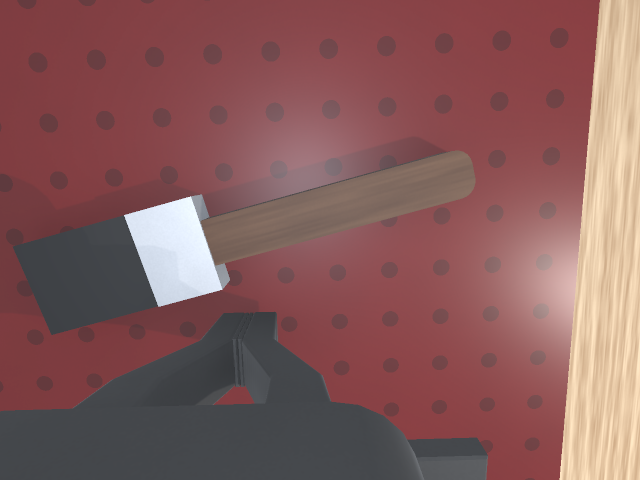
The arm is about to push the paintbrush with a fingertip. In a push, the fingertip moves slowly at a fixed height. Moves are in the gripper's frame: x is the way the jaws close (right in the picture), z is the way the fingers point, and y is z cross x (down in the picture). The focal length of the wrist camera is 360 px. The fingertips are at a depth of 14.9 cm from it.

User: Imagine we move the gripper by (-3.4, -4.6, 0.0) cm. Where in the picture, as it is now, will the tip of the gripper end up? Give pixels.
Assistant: (157, 225)

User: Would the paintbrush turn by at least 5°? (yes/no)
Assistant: yes
